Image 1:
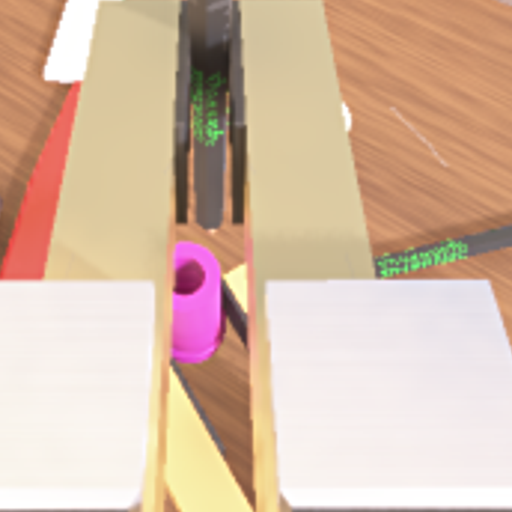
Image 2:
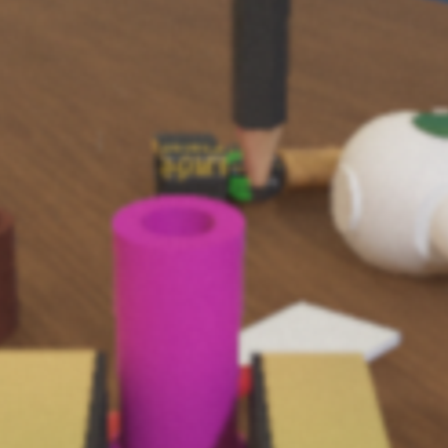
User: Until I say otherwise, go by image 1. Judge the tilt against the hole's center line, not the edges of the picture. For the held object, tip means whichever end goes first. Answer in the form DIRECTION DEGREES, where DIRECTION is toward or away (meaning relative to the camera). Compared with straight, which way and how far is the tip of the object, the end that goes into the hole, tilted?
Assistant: away 3
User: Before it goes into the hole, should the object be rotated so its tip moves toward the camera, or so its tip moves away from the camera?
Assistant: It should be rotated so its tip moves toward the camera.
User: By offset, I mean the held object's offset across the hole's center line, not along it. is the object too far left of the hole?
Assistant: no
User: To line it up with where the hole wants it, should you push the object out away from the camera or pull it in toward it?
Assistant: Pull in
